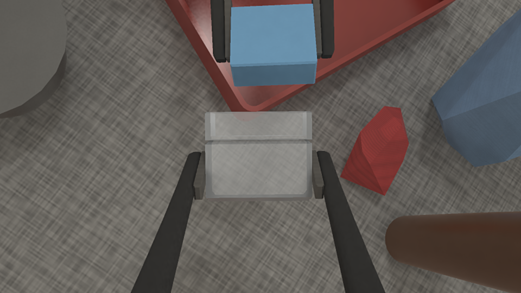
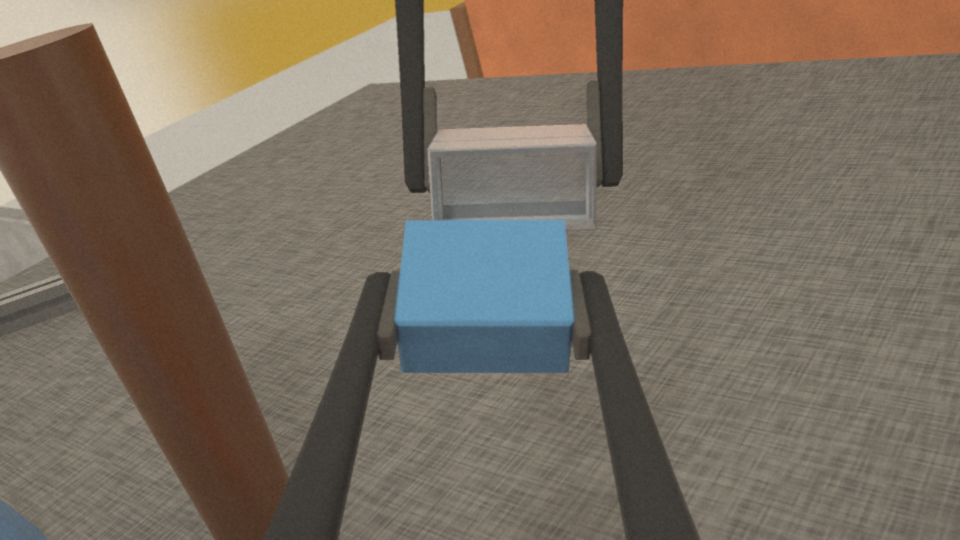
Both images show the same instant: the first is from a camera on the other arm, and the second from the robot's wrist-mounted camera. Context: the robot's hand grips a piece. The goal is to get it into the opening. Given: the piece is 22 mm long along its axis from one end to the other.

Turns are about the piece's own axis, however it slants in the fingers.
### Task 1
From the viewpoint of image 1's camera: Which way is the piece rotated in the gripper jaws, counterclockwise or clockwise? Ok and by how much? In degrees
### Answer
0.0°

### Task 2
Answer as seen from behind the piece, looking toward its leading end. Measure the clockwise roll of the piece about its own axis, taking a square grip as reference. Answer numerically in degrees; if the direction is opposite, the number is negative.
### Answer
0.0

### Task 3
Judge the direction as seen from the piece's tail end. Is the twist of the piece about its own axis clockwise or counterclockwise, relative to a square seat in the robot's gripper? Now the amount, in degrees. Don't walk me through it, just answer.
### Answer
0.0°
